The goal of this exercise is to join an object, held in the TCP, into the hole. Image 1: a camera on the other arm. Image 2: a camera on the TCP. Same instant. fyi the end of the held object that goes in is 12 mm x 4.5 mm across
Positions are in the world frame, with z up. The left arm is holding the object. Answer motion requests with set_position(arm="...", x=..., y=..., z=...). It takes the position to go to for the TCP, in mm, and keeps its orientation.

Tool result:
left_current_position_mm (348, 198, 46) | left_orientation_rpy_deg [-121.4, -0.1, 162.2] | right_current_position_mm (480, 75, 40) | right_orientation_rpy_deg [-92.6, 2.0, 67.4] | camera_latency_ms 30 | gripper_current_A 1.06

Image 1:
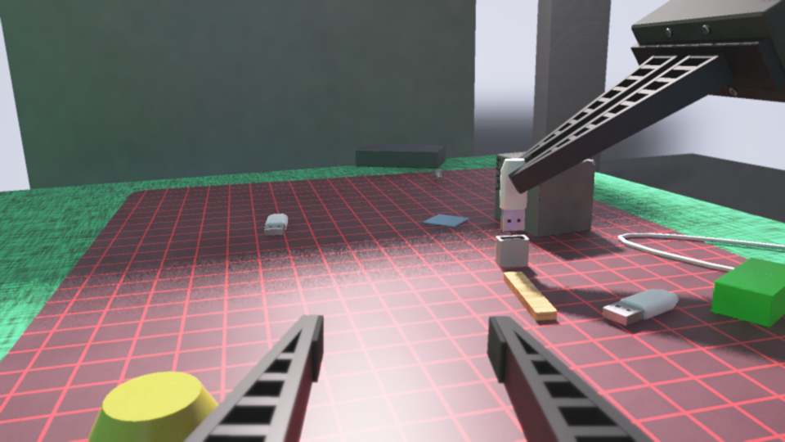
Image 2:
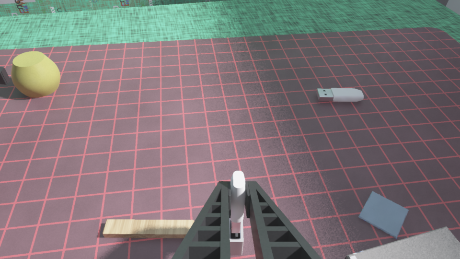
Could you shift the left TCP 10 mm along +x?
set_position(arm="left", x=358, y=198, z=46)

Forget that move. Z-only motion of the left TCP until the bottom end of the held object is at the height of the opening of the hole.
set_position(arm="left", x=348, y=198, z=41)
